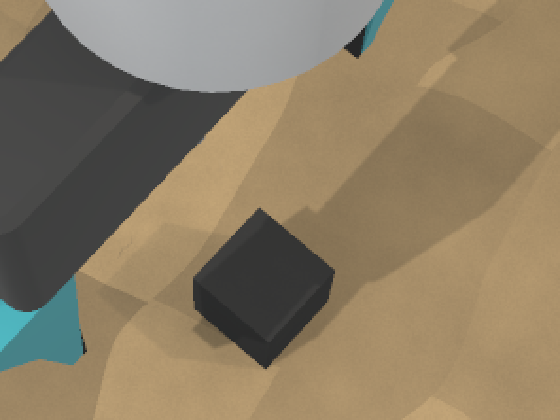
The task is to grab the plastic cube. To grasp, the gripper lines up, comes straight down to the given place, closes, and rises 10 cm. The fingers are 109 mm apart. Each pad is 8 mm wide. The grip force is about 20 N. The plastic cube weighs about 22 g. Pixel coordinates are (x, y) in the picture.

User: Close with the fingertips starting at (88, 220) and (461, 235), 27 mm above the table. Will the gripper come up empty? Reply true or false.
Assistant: true
